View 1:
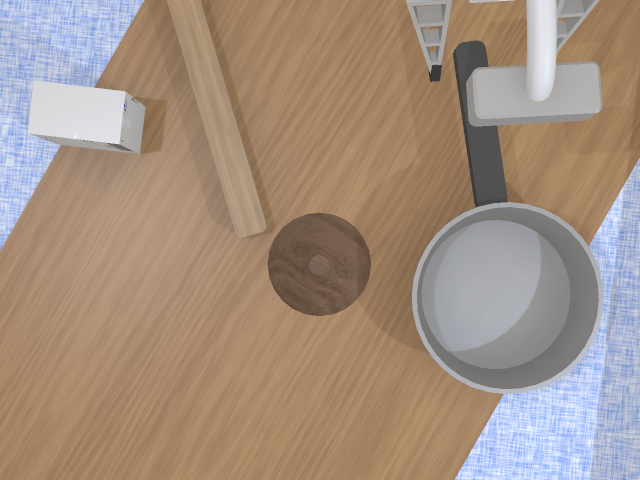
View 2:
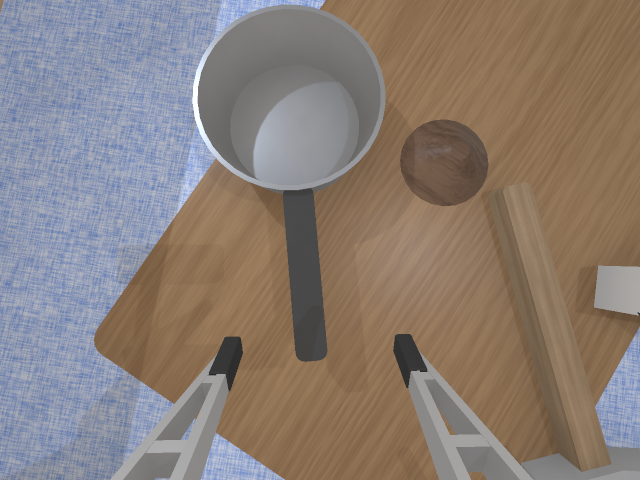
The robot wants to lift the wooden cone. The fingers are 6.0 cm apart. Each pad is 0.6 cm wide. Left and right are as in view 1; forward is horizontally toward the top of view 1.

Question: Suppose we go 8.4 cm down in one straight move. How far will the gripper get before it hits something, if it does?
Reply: All the way
